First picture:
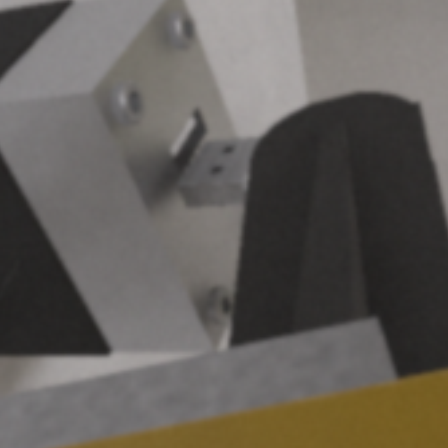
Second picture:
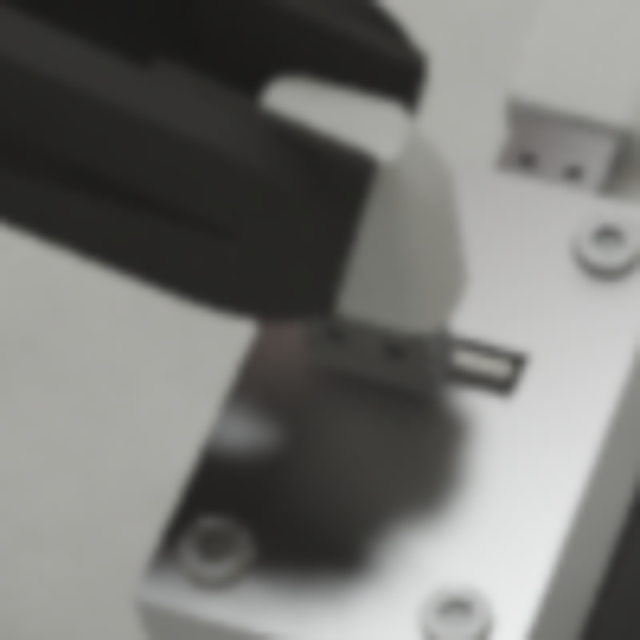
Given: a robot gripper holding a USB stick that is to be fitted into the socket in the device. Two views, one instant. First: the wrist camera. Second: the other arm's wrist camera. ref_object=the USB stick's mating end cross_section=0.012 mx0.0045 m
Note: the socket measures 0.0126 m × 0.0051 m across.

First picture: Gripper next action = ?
Shift the USB stick 5 mm up in the image and 3 mm farther from the camera. Then push it straight in.
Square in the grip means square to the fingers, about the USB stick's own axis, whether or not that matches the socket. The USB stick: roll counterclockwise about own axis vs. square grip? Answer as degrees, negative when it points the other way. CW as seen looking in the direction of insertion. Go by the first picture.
0
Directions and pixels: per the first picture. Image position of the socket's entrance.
(189, 140)
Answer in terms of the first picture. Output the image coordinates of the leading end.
(195, 173)
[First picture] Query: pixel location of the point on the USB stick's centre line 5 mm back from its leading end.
(223, 171)
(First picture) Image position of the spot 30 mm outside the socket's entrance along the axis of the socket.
(368, 123)
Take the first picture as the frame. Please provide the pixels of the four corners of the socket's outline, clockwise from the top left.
(197, 105), (208, 130), (180, 176), (169, 150)
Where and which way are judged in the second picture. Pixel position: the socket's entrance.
(453, 359)
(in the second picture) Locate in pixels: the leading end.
(383, 359)
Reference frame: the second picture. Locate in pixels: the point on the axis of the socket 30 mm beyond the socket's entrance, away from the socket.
(420, 145)
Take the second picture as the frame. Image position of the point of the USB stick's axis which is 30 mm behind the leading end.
(338, 144)
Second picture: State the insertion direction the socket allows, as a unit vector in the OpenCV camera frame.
[-0.03, 0.45, 0.89]
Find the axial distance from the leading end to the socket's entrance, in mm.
2 mm
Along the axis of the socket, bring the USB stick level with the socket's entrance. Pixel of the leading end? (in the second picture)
(385, 371)
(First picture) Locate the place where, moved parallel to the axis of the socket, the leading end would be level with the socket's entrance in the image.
(184, 174)
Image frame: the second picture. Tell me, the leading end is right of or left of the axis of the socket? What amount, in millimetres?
left, 6 mm
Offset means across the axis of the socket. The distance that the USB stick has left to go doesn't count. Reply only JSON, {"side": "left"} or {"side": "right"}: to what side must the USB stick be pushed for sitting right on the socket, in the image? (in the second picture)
{"side": "right"}
